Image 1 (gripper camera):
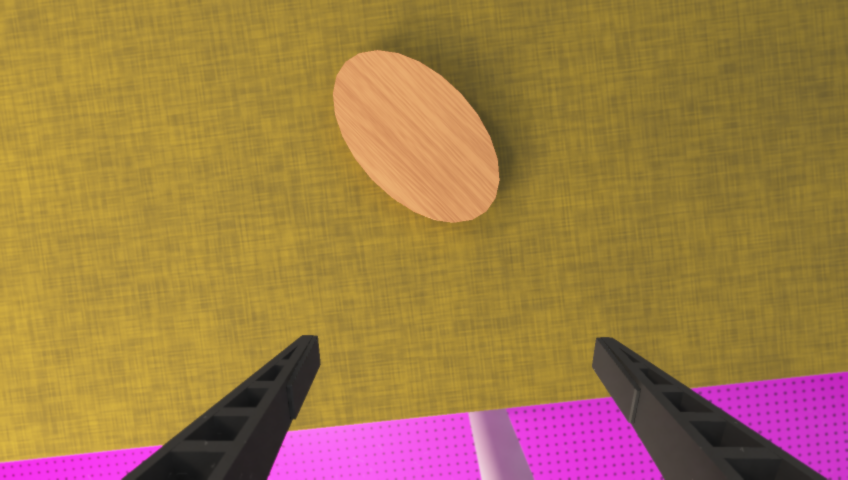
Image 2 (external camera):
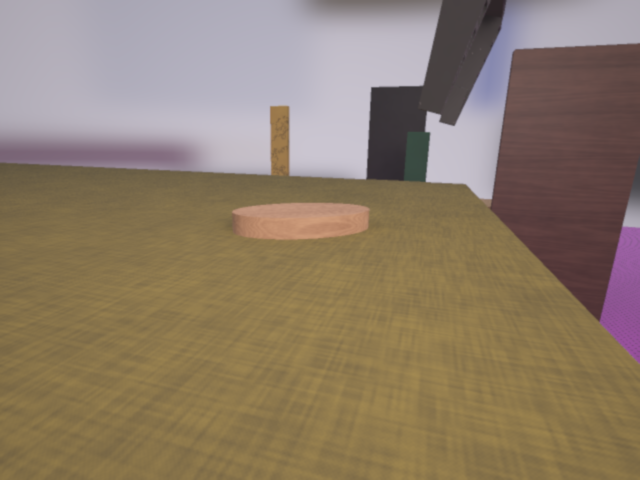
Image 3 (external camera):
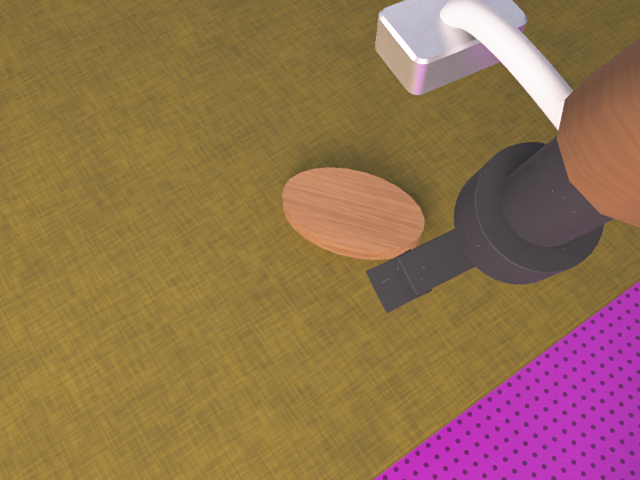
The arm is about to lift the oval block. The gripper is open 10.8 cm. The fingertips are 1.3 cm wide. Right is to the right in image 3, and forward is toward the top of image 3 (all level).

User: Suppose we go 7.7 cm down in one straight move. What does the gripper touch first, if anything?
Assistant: Nothing
